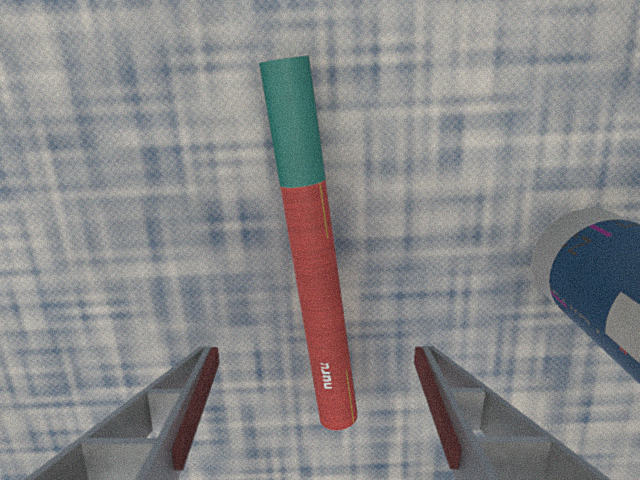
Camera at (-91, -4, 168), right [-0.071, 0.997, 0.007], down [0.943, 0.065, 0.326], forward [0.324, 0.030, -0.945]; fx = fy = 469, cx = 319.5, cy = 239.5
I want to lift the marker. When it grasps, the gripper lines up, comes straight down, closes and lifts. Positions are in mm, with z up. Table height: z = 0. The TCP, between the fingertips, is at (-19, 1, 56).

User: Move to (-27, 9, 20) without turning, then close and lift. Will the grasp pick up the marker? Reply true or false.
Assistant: false

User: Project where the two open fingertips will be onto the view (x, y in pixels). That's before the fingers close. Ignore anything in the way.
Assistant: (264, 279) and (420, 278)

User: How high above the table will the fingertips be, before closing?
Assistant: 20 mm

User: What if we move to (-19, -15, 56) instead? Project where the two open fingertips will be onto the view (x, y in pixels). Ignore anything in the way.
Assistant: (162, 351) and (358, 351)
